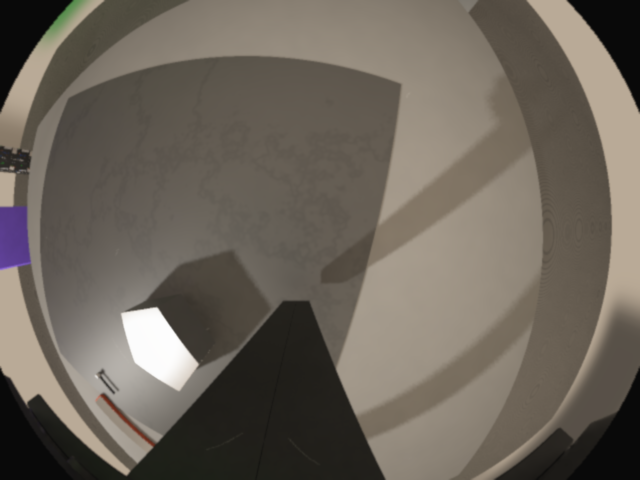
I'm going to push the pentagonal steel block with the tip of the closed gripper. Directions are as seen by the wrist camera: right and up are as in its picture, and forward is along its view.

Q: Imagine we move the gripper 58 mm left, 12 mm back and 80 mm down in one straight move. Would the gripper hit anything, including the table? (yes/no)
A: no
